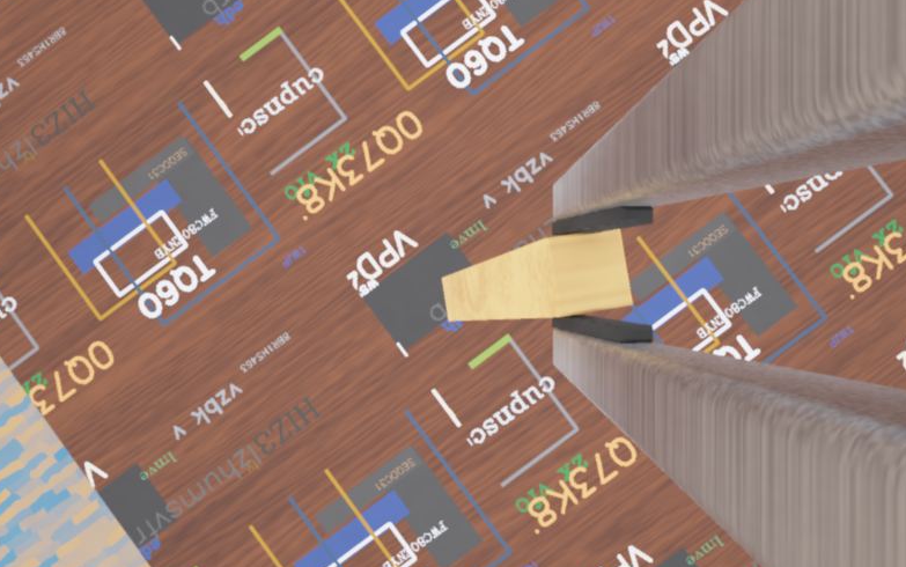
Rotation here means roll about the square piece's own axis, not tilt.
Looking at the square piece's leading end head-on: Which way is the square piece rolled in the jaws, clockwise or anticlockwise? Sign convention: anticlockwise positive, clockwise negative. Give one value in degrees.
-8
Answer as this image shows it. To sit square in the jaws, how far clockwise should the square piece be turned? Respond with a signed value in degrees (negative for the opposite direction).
8
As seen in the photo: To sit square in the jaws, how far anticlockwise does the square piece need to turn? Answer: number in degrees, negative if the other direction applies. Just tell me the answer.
-8
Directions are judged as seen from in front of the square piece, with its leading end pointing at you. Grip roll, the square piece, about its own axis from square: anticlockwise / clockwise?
Clockwise
